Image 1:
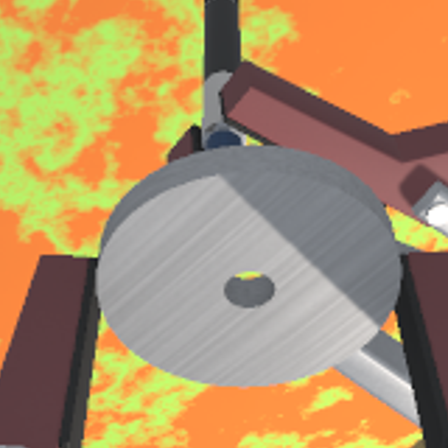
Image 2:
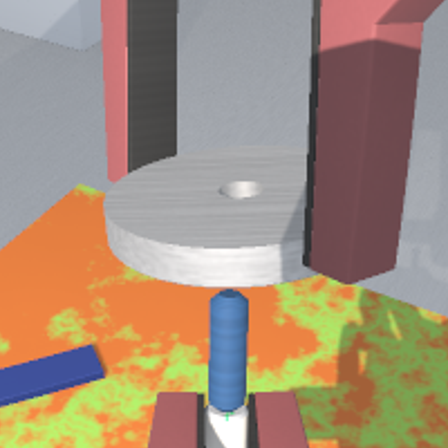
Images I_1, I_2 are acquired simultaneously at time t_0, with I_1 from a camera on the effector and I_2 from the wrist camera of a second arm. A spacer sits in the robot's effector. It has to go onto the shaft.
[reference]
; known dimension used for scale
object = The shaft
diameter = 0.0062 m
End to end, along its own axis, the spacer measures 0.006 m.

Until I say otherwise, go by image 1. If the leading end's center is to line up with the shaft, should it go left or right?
left
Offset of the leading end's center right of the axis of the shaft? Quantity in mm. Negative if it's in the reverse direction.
3
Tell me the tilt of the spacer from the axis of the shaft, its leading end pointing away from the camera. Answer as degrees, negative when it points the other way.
-7
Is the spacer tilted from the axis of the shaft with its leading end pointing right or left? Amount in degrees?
left, 1°
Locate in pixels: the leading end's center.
[247, 260]
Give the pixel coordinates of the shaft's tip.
[225, 212]
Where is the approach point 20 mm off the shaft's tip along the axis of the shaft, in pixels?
[226, 296]
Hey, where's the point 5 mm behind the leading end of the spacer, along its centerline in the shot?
[249, 286]
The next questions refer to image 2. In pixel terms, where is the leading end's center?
[243, 225]
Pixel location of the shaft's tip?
[229, 293]
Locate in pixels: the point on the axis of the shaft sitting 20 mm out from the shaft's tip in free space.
[232, 170]
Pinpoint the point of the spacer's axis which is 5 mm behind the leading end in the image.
[241, 194]
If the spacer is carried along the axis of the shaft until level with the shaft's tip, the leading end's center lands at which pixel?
[241, 299]
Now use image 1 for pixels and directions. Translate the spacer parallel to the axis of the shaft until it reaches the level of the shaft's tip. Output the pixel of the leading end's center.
[245, 212]
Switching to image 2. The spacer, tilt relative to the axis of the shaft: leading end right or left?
right
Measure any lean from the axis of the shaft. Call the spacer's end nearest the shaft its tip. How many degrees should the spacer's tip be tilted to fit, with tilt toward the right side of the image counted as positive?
-5°
